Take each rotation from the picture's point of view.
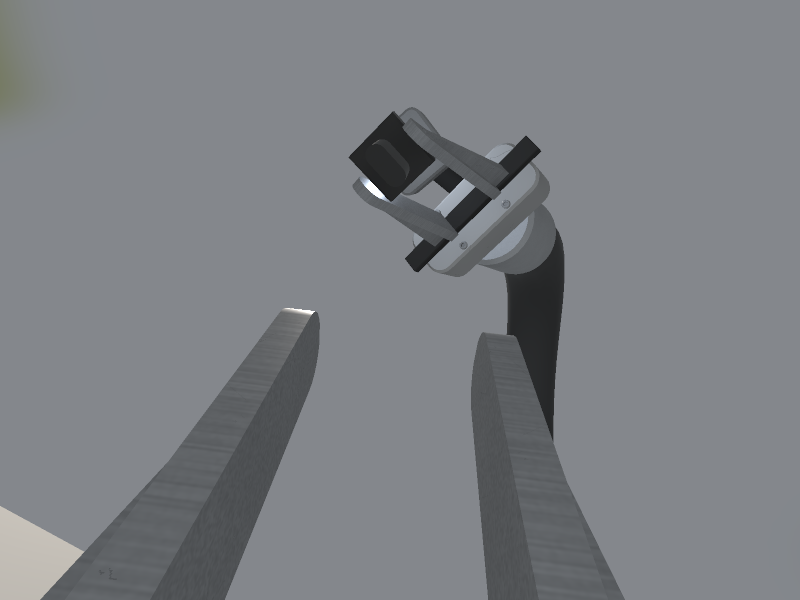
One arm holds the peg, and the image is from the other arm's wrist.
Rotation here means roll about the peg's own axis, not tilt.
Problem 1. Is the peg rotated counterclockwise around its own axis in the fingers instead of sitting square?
no
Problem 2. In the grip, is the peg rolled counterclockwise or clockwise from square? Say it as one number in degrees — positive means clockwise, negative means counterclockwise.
4
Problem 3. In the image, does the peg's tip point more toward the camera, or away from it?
toward
